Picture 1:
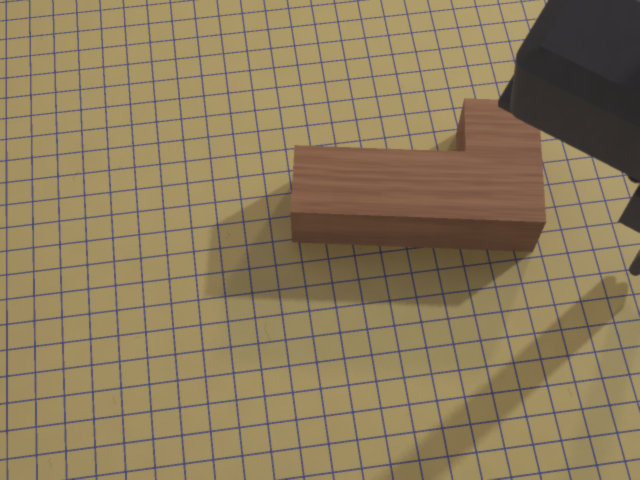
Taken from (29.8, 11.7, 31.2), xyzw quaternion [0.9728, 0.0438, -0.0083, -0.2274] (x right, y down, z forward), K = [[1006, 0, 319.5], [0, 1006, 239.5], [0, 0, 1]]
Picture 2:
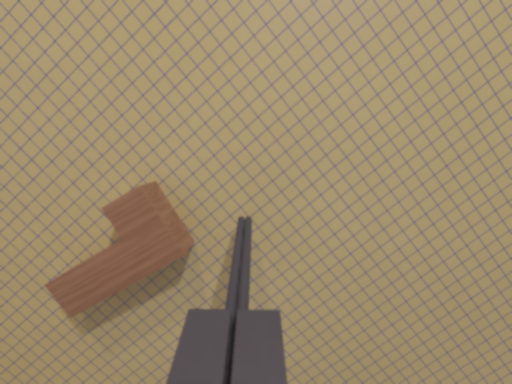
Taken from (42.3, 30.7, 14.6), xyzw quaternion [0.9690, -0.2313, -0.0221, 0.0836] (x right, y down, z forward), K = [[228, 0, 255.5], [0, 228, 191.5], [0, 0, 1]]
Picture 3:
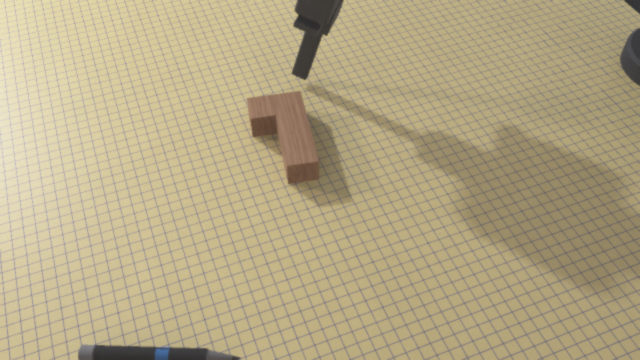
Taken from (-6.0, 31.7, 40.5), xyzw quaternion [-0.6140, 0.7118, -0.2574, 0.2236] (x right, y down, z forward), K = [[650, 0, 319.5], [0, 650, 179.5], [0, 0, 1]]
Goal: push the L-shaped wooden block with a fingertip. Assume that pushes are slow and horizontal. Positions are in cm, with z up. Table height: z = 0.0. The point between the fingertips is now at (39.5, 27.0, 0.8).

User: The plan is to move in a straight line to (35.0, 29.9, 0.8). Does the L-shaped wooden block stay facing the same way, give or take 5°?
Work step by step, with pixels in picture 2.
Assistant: The push goes from (245, 225) to (159, 216).
In picture 2, it goes mostly left.
The center of mass is at (127, 251).
The push's line passes above the center of mass.
Pushing left, above the center of mass, turns it counterclockwise.
Answer: No.

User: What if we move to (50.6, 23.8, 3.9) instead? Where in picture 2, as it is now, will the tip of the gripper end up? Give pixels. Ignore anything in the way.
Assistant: (478, 203)

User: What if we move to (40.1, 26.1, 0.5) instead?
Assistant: (259, 231)
